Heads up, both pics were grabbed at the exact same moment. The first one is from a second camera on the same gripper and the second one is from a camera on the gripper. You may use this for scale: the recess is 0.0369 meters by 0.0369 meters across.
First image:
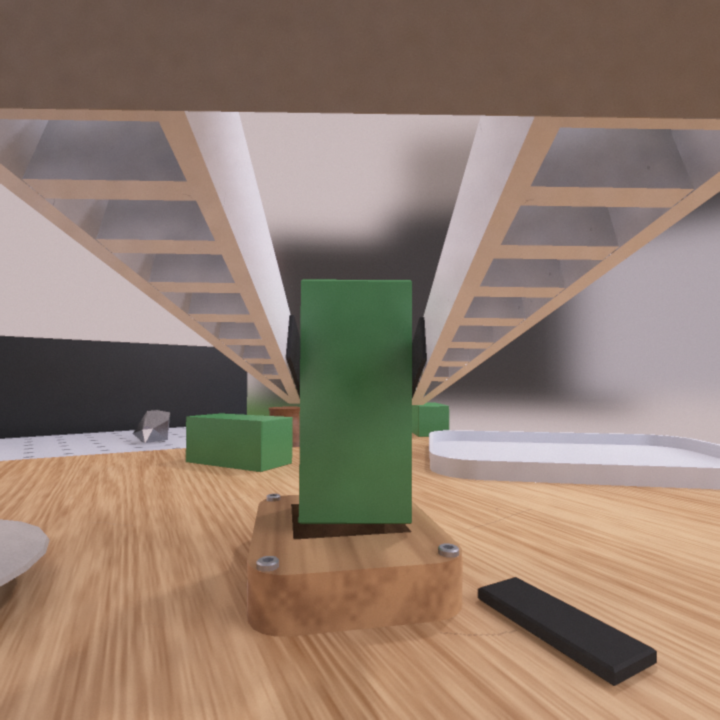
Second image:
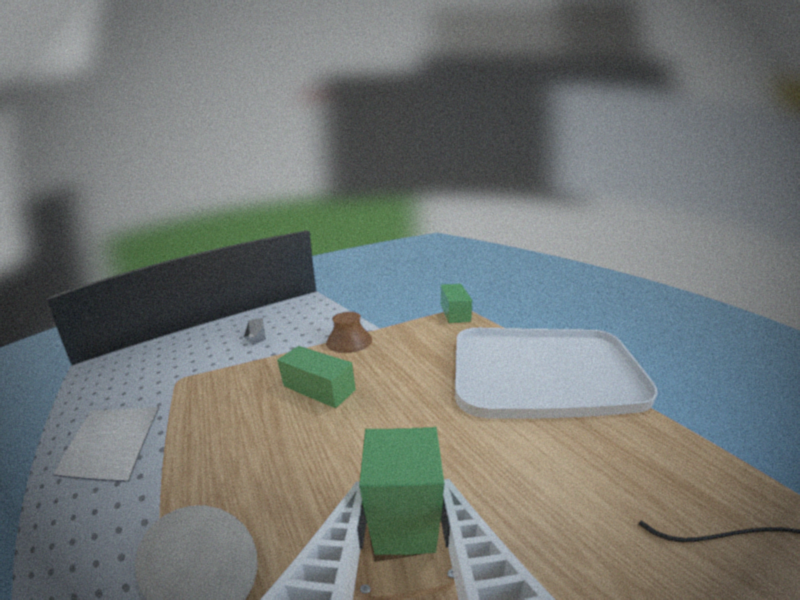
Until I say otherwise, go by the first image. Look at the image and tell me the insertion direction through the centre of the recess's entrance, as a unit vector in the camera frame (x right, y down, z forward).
[0.00, 1.00, -0.04]

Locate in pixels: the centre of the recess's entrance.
(345, 516)

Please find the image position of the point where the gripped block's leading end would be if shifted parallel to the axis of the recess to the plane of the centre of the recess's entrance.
(355, 517)

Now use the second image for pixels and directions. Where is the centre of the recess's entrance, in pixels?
(399, 532)

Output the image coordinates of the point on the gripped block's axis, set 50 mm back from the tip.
(402, 486)

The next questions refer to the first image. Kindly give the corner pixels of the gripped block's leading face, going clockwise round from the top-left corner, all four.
(312, 493), (398, 494), (409, 524), (300, 523)

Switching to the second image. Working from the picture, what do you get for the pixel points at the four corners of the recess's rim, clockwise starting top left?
(366, 513), (422, 504), (436, 551), (373, 562)

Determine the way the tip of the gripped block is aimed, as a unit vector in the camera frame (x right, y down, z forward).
[0.03, 0.93, 0.37]

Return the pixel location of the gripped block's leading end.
(405, 530)

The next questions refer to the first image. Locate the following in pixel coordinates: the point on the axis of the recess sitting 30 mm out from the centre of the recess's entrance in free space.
(345, 430)

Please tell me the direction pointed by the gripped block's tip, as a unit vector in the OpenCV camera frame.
[0.00, 1.00, -0.03]

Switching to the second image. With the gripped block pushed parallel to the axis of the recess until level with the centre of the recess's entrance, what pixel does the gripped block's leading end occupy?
(405, 532)

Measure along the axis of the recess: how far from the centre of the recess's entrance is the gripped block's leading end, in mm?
3 mm

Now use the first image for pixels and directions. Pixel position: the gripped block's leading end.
(355, 507)

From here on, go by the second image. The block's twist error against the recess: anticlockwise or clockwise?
The twist error is clockwise.

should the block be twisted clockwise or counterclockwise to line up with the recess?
counterclockwise

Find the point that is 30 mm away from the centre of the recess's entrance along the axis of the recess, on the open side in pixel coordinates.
(397, 508)

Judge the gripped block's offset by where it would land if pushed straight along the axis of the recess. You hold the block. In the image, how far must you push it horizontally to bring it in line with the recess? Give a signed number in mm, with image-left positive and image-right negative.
+3 mm

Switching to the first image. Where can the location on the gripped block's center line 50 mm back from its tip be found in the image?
(356, 364)
